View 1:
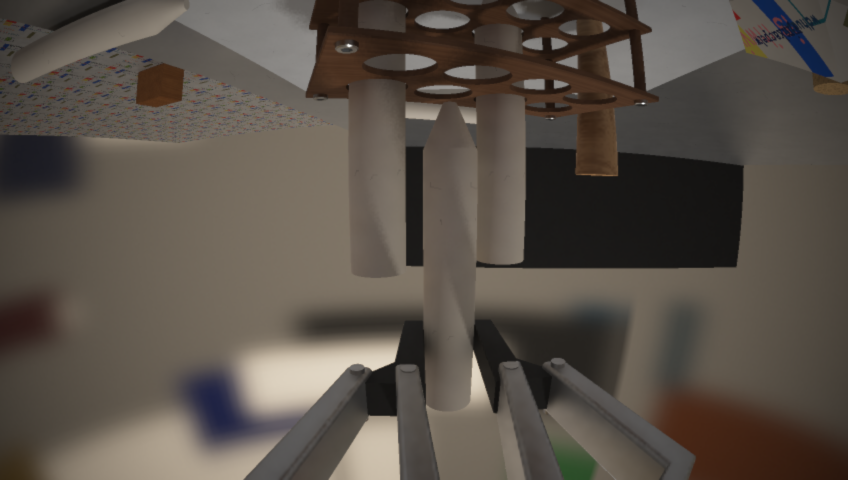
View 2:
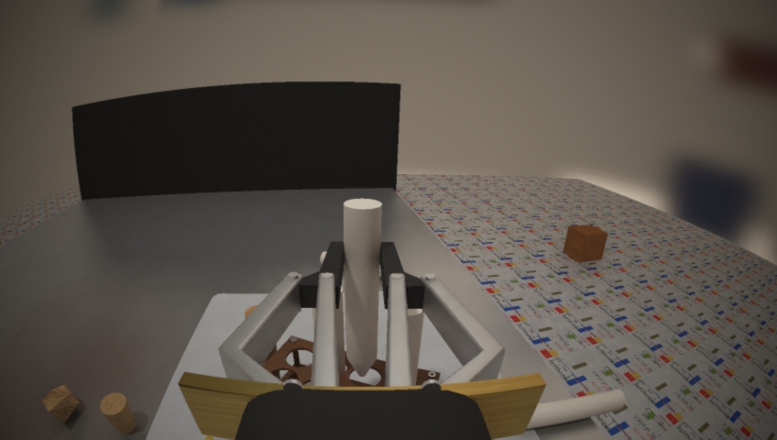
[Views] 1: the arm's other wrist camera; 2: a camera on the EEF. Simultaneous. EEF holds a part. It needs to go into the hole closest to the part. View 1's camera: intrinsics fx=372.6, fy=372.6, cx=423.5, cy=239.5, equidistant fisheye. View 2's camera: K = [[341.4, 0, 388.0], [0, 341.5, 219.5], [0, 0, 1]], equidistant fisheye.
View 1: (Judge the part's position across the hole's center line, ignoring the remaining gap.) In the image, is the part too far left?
No
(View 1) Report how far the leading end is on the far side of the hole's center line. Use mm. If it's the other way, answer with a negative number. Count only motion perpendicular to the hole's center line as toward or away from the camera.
-2.7
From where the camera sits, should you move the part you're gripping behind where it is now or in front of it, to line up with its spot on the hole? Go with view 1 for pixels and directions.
Behind
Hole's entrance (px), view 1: (443, 92)
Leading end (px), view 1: (449, 103)
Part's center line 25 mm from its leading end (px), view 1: (450, 168)
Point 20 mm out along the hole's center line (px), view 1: (443, 143)
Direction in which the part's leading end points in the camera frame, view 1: [0.00, -0.99, -0.15]
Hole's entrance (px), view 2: (365, 376)
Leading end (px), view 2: (362, 374)
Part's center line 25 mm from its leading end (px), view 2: (361, 347)
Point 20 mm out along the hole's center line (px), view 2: (365, 355)
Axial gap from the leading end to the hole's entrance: 4.8 mm
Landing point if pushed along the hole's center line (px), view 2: (362, 379)
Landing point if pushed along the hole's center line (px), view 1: (449, 90)
